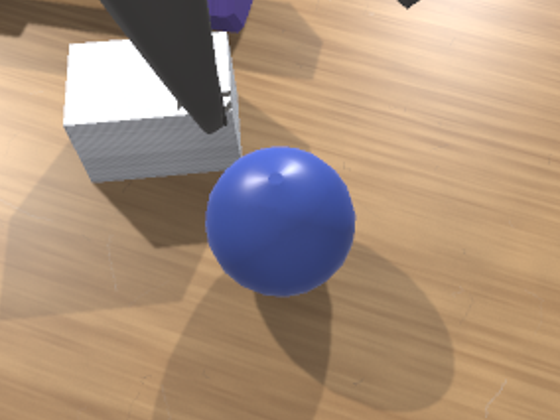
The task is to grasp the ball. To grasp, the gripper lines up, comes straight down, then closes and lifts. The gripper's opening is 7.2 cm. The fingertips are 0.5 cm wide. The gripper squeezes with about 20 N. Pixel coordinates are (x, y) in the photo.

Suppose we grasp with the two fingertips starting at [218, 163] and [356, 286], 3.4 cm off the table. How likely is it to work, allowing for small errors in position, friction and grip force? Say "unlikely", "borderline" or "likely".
borderline
